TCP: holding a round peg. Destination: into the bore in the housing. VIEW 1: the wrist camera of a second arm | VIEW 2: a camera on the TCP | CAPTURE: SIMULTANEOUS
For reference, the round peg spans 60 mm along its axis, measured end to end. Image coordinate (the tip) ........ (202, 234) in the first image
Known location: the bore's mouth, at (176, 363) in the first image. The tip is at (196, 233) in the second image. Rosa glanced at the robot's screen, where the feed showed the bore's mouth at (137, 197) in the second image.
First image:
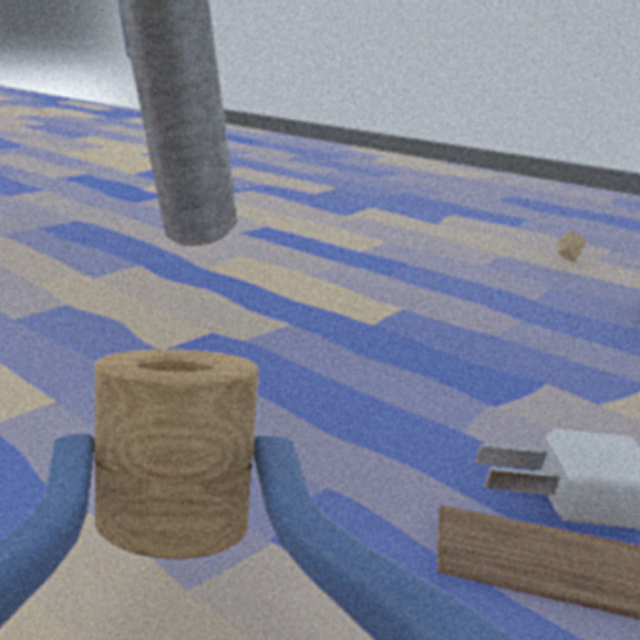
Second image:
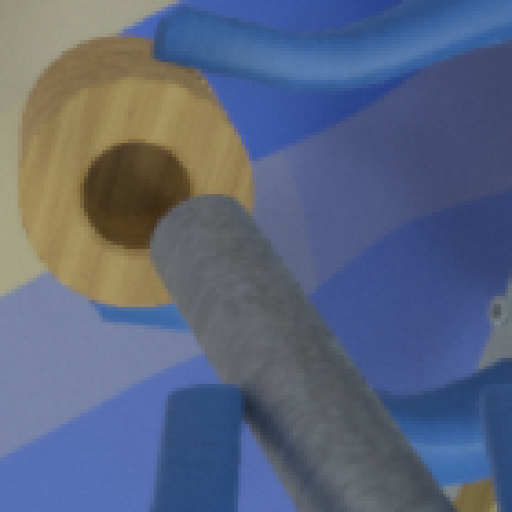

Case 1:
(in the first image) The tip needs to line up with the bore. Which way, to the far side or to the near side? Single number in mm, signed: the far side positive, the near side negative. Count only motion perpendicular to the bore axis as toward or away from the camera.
+3.7

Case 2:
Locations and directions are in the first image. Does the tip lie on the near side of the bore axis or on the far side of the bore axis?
Near side

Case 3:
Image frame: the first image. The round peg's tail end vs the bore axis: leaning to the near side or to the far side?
Near side

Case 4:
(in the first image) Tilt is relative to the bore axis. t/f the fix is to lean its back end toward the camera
false

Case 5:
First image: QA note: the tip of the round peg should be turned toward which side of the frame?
Left

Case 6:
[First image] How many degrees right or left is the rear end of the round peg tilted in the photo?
12° left.
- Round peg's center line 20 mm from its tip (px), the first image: (178, 90)
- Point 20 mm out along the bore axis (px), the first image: (180, 235)
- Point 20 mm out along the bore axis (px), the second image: (150, 251)
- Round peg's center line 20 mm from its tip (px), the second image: (275, 356)
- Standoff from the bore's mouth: 20.3 mm
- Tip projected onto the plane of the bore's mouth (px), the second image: (177, 180)
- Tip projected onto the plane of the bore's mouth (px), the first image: (196, 368)
